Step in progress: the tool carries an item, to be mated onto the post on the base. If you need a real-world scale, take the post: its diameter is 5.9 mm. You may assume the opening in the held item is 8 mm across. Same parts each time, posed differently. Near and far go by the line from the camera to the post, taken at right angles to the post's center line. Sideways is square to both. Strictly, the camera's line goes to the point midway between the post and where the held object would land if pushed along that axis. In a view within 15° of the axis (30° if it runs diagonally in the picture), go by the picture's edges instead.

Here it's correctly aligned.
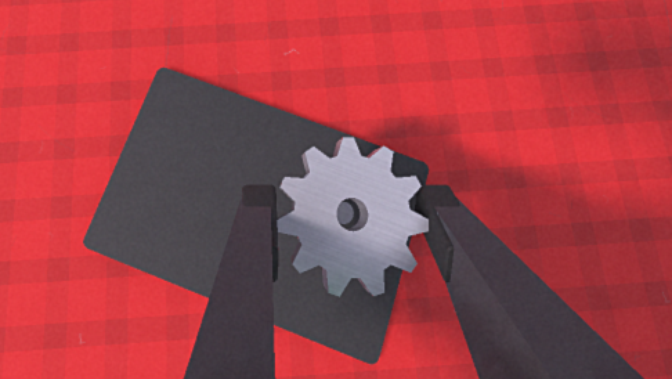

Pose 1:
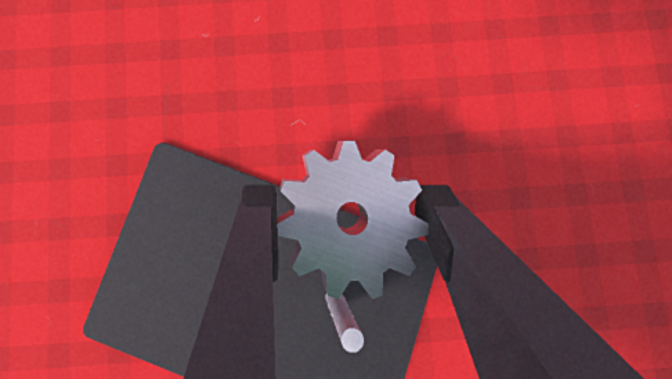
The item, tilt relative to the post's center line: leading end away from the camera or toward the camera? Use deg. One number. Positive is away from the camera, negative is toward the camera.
2
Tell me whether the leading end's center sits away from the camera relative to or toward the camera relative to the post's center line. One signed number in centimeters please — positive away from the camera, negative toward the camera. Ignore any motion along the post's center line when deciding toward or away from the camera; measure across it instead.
-2.90
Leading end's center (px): (345, 212)
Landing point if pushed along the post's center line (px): (343, 211)

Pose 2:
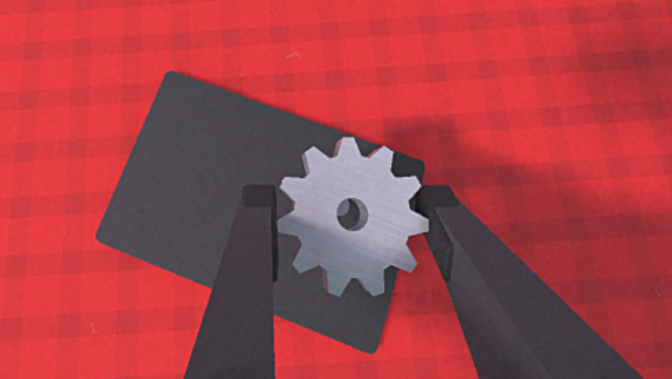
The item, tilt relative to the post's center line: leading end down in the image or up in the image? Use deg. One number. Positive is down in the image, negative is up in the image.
-1
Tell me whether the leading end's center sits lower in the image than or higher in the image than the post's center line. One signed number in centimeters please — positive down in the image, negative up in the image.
0.22
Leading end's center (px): (345, 213)
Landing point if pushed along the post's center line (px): (340, 212)

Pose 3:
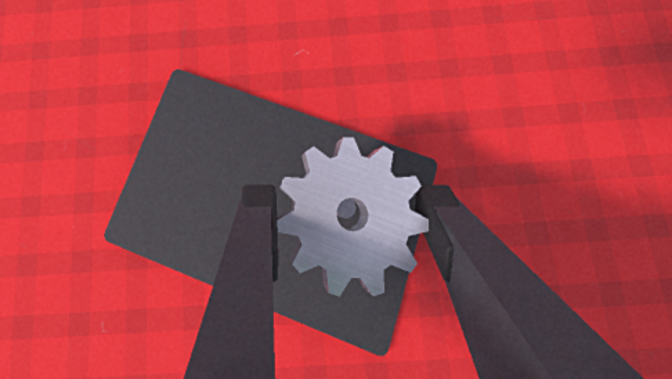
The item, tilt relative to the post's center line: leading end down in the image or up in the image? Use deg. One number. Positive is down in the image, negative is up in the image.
0
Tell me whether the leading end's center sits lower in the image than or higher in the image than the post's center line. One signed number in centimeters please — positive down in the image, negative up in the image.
0.13
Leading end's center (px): (345, 213)
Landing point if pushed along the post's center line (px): (342, 212)
